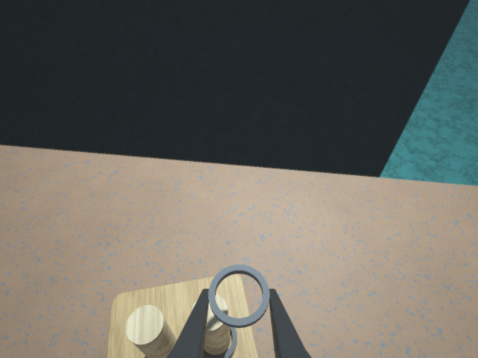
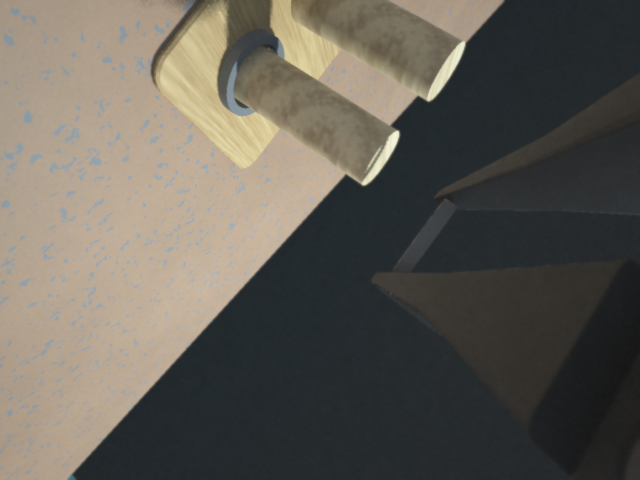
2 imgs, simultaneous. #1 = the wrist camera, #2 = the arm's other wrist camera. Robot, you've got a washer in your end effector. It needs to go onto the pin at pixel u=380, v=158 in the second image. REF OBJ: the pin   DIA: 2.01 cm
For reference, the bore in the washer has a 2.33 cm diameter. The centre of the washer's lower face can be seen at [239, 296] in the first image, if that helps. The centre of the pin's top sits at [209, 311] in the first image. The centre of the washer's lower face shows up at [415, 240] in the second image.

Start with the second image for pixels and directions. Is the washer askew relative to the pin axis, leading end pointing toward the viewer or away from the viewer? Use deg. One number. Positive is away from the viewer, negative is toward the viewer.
0
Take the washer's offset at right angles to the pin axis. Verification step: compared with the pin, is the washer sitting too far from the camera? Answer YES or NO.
NO
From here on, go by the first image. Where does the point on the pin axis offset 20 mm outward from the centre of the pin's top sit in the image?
[206, 297]
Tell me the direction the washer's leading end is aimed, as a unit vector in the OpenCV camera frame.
[0.01, 0.68, 0.74]
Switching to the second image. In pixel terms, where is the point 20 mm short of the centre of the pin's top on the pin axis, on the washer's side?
[433, 193]
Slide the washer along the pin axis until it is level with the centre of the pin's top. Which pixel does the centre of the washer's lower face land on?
[350, 194]
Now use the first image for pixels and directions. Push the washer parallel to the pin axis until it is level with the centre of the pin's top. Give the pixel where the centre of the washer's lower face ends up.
[239, 312]
